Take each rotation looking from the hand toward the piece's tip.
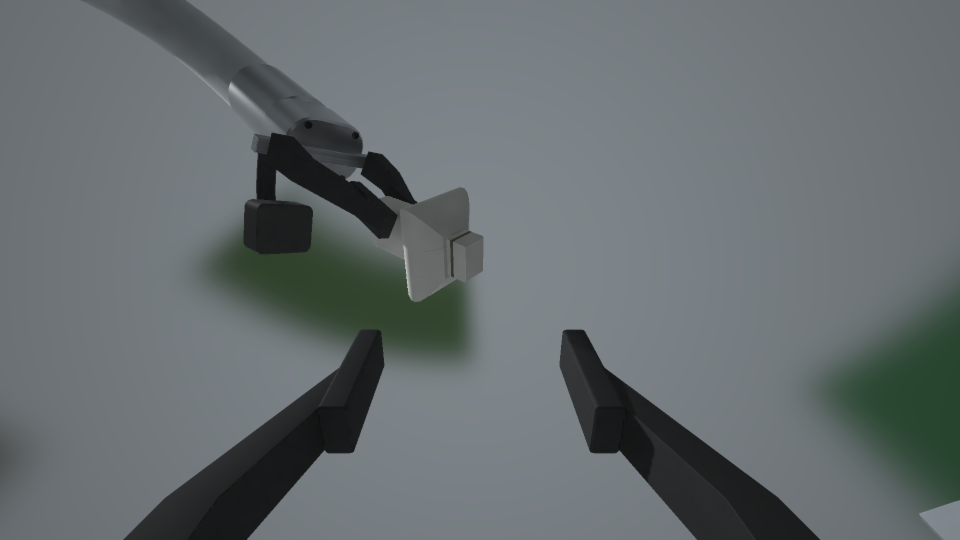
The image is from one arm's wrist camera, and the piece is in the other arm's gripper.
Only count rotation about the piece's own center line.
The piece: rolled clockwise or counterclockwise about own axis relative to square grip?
Clockwise
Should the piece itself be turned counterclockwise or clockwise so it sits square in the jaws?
Counterclockwise
